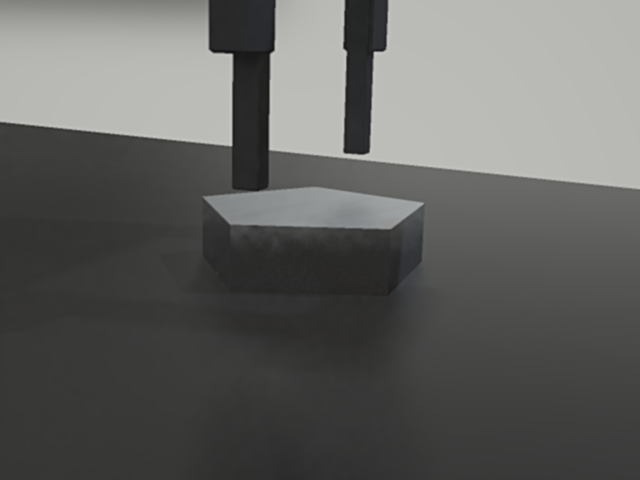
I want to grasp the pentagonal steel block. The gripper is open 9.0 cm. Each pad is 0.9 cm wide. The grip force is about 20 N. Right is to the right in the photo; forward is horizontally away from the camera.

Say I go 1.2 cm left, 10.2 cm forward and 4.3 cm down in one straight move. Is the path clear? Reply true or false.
false
